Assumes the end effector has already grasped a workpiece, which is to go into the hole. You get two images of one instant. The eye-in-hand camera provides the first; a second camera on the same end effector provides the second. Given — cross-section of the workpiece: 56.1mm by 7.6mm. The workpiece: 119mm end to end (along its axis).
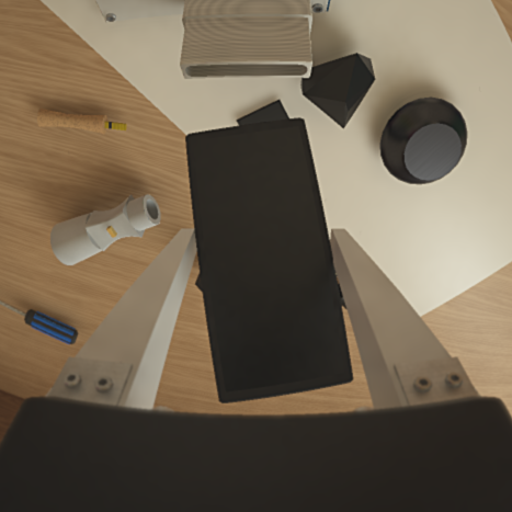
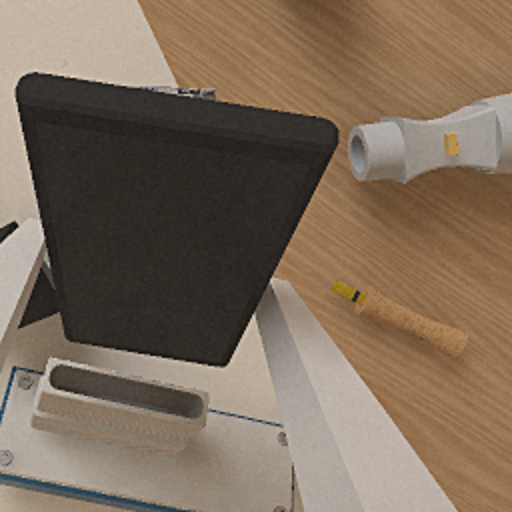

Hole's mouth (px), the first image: [246, 69]
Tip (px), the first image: [244, 127]
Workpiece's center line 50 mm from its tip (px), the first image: [261, 231]
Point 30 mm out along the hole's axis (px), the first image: [244, 125]
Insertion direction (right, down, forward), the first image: [0.00, -0.97, 0.22]
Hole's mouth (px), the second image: [127, 391]
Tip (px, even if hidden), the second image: [147, 344]
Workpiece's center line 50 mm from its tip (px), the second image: [155, 281]
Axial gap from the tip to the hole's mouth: 26 mm
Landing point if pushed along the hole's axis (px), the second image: [133, 367]
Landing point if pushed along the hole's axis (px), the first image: [245, 80]
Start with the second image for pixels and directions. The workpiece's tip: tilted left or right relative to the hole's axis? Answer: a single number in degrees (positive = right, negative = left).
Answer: 8.9
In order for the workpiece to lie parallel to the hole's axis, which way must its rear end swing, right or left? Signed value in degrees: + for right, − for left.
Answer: 8.9
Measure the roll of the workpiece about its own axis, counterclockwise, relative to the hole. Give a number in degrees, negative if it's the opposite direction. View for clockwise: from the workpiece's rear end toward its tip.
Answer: 0.0
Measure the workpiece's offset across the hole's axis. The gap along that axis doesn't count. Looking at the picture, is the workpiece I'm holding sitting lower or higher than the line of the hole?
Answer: higher
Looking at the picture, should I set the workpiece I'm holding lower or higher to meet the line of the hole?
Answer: lower
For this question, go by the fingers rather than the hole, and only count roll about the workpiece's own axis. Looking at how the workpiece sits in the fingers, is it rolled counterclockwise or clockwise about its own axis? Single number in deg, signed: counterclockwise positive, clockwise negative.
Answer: 0.1
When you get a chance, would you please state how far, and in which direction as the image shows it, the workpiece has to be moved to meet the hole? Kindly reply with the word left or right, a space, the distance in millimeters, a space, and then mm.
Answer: left 2 mm
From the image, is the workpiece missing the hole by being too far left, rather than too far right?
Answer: No
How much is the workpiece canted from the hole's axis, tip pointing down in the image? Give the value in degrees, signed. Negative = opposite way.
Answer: 0.6
